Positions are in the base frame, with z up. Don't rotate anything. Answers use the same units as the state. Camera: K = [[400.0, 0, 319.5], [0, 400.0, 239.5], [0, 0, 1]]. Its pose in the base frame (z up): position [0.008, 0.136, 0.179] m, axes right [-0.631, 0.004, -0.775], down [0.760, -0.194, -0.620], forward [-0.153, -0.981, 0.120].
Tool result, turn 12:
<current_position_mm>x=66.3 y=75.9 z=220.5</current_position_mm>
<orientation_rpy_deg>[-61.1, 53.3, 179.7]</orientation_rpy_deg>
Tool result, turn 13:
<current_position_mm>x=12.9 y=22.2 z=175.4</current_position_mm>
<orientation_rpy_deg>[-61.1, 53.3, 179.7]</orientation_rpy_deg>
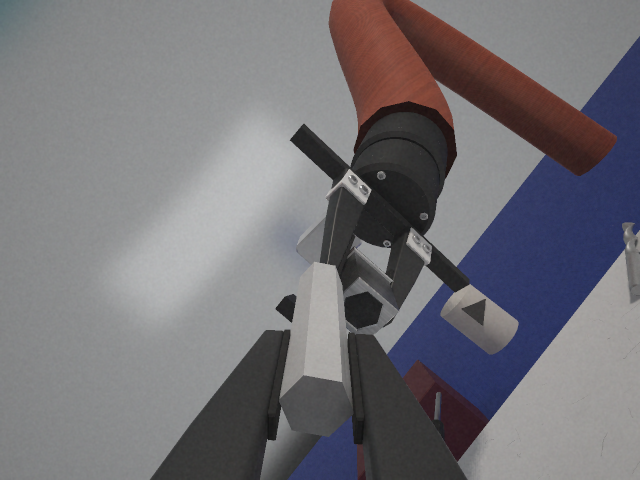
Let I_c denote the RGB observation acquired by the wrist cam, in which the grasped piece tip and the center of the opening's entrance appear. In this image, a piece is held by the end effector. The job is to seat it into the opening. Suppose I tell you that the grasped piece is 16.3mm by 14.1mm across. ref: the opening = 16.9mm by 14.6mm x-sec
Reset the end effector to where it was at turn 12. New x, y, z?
x=66.3 y=75.9 z=220.5
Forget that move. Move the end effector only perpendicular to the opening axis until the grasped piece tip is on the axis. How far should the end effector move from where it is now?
x=-0.5 y=-6.5 z=-20.4
